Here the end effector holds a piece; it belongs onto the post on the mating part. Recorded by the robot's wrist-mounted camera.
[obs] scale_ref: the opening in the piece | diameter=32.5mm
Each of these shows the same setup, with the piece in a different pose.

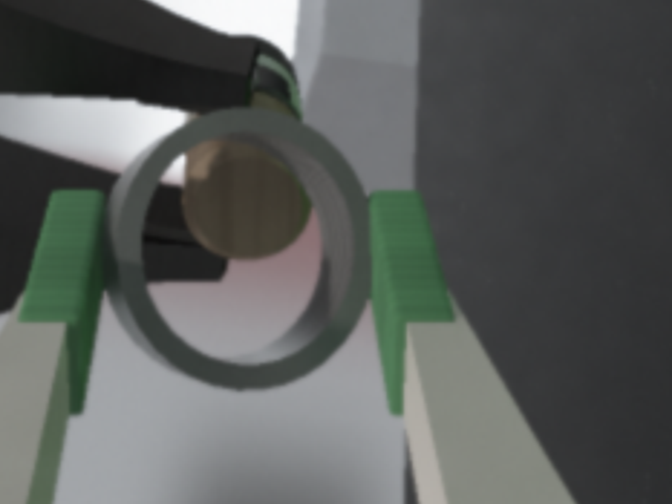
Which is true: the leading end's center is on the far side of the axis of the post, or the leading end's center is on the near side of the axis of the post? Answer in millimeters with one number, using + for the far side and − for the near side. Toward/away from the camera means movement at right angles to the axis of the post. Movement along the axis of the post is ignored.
-0.2
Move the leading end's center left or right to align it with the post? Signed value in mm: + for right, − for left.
4.2
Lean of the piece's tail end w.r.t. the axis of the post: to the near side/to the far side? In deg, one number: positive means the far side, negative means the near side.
-30

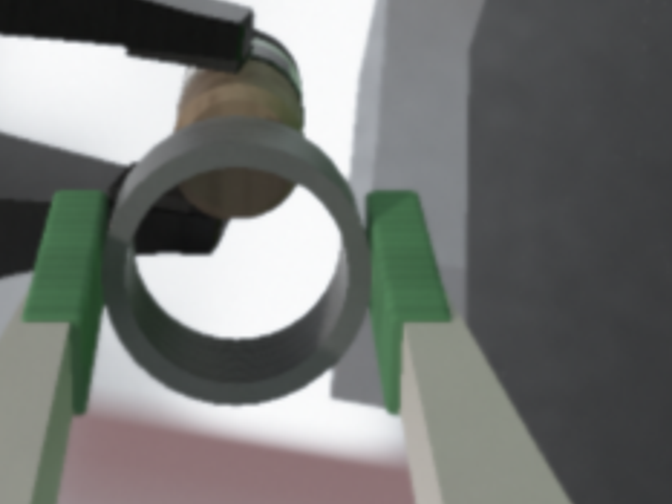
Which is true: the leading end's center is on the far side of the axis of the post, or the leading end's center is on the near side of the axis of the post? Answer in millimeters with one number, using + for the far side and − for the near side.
12.8
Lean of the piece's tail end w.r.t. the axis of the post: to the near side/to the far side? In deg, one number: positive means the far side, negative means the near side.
2

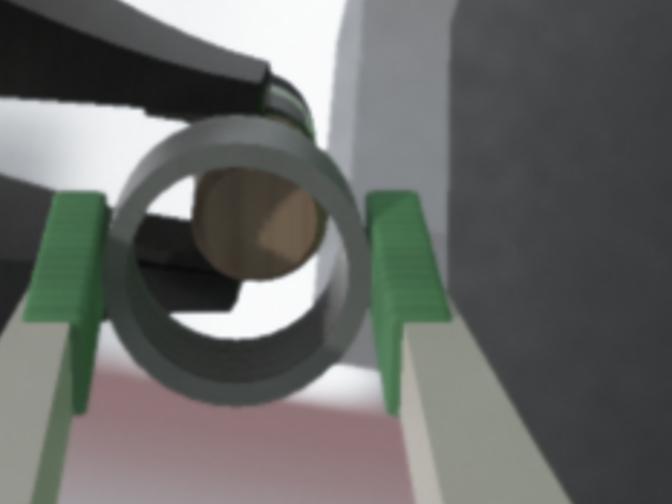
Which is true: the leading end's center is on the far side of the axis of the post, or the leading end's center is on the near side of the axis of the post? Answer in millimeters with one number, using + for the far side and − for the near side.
2.5
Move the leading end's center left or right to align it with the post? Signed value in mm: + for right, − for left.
3.8
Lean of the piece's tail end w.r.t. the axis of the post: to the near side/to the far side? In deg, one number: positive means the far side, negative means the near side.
0

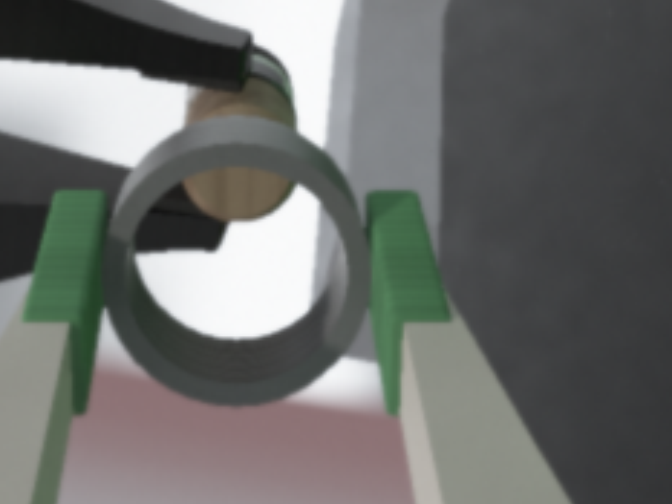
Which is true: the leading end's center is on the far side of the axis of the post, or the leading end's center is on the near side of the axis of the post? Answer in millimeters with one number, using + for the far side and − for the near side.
2.4
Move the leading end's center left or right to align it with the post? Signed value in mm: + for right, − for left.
0.8
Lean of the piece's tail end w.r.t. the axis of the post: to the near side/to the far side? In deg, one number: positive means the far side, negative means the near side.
0

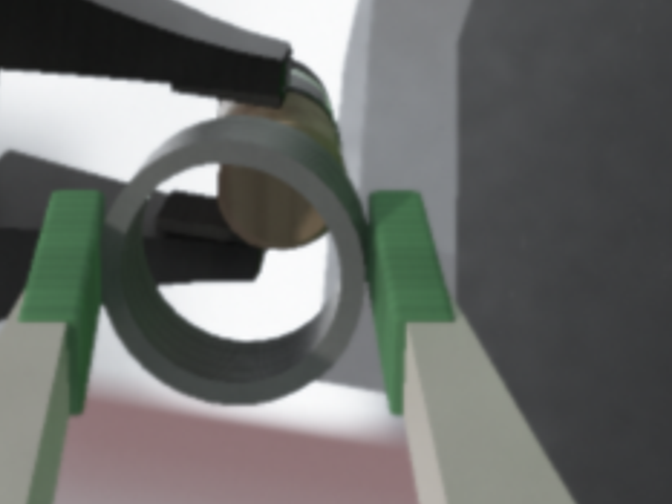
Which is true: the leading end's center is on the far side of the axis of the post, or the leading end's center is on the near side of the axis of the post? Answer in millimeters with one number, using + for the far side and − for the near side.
4.6
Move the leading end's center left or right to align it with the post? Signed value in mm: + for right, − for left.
6.8
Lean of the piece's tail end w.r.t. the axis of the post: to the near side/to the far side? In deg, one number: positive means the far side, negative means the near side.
0

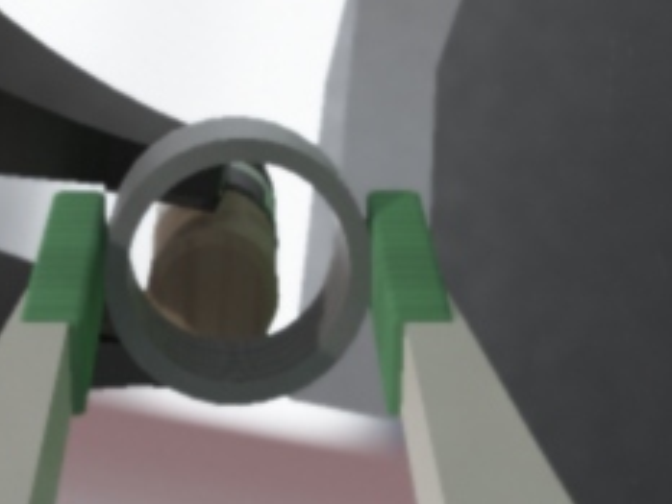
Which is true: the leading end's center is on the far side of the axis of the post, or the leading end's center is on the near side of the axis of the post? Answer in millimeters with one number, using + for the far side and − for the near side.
-11.7
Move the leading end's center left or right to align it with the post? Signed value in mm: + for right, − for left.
-3.0
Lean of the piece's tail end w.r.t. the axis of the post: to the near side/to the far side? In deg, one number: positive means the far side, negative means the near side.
-1
